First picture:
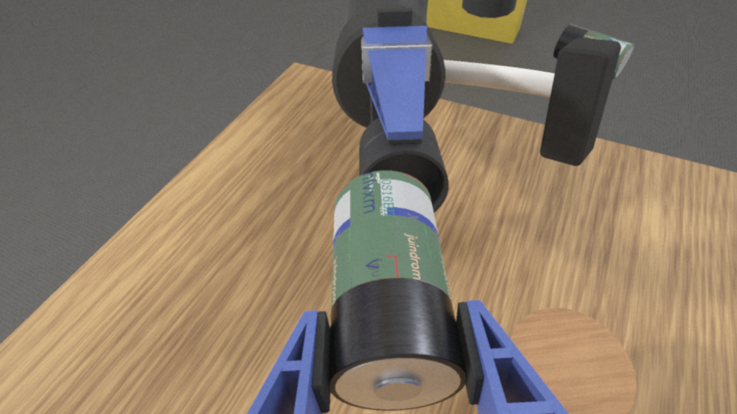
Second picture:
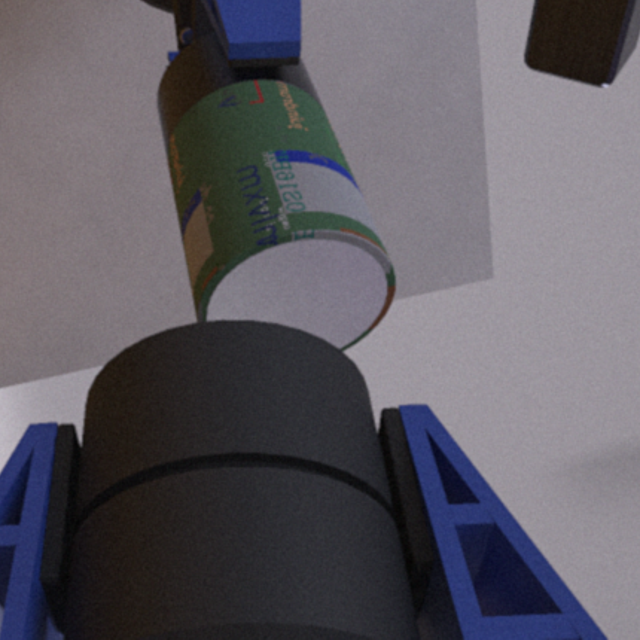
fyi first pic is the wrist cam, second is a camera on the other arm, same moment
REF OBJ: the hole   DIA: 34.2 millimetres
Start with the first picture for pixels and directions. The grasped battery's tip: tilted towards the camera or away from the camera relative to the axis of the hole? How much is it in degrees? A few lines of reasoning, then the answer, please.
Tip at (382, 206)
50 mm back along its center line: (394, 343)
If it were straight, that would be at (391, 330)
The difference has a component of 14.3 px away from the camera
At about 2.36 px/mm, that's 14.3 / 2.36 = 6.1 mm
Its back end leans asin(6.1 / 50) = 7° that way, so its tip points towards the camera
Final answer: 7° towards
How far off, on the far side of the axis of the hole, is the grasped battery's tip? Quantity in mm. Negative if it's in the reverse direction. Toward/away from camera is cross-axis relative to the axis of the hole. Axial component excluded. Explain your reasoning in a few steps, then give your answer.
The first picture: tip at (382, 206), hole at (403, 189)
The second picture: tip at (297, 306), hole at (227, 413)
Let g be the gap along the axis, d the offset away from the first picture's camera, and s the offset to the right in the first picture
s ≈ -8.5 mm
In the first picture it looks 4.7 mm out along the axis: 0.59 g + 0.81 d + 0.03 s = 4.7
In the second picture it looks 16.3 mm out along the axis: 0.82 g + 0.06 d + 0.57 s = 16.3
Solving: g = 26.8 mm, d = -13.4 mm
Final answer: -13.4
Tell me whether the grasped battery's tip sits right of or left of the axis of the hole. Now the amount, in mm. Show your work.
Tip at (382, 206), hole at (403, 189)
Gap along the axis ≈ 26.9 mm
Pushed straight in, it lands at (379, 165)
Its miss has a component of 21.2 px left
Scale that way ≈ 2.48 px/mm
Offset = 21.2 / 2.48 = 8.5 mm
Final answer: 8.5 mm left
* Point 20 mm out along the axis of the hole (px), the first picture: (408, 220)
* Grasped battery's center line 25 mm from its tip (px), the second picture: (266, 205)
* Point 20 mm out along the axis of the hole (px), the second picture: (220, 300)
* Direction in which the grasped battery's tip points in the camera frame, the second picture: [0.14, 0.66, -0.74]
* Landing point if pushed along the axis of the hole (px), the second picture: (318, 451)
